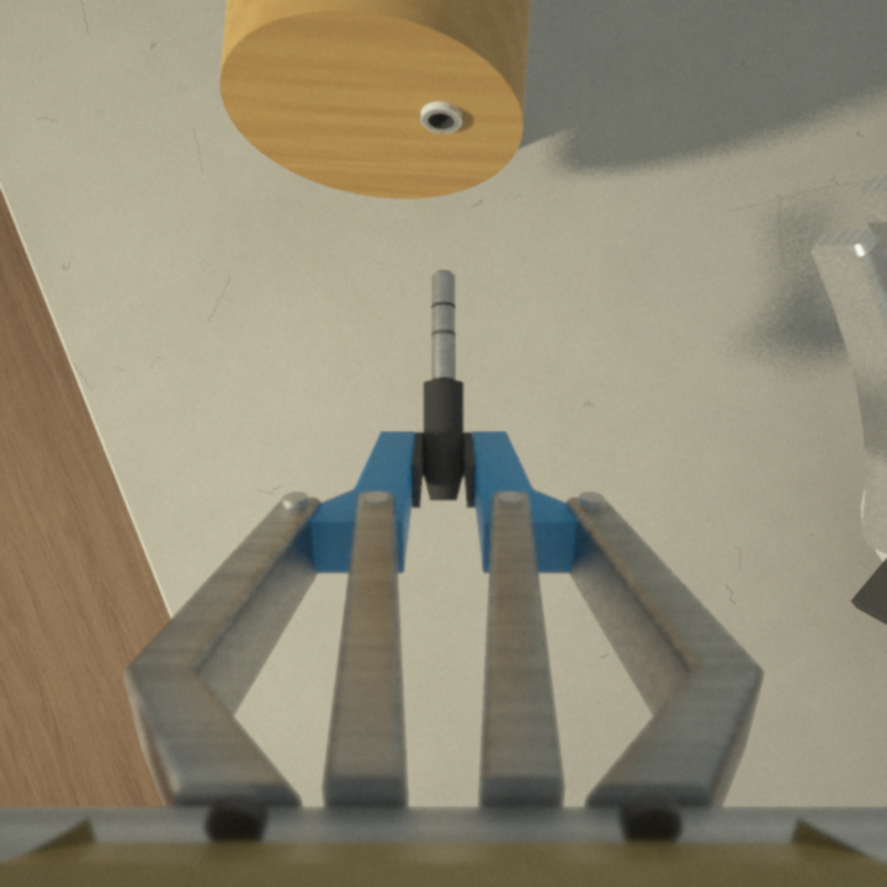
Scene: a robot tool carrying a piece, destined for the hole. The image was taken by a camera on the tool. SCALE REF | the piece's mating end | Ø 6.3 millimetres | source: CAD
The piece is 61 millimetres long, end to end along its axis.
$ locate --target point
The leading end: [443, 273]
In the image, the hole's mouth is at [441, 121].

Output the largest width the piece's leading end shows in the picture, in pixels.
16 px
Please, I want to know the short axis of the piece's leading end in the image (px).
7 px
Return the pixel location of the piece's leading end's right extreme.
[451, 273]
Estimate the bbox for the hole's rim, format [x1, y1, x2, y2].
[427, 112, 454, 129]
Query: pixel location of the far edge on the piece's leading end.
[443, 276]
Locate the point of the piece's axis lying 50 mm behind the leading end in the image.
[443, 459]
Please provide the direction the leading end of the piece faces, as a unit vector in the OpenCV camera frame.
[0.00, -0.99, 0.10]
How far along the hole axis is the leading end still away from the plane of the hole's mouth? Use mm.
35 mm
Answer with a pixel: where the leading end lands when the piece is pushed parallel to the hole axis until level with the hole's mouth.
[452, 146]
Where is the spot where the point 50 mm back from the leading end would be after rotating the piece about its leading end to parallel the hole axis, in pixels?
[430, 459]
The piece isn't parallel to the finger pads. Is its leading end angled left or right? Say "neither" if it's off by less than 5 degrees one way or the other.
neither
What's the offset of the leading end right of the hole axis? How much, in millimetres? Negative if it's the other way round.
+3
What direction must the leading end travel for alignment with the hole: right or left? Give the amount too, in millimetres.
left, 3 mm
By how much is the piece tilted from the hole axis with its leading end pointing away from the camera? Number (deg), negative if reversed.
+3
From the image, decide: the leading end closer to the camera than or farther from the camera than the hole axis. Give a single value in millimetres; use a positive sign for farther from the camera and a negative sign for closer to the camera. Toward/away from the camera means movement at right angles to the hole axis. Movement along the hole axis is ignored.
+11
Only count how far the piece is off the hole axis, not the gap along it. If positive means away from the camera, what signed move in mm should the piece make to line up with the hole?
-11 mm
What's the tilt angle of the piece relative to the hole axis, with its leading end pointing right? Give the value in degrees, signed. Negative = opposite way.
-4
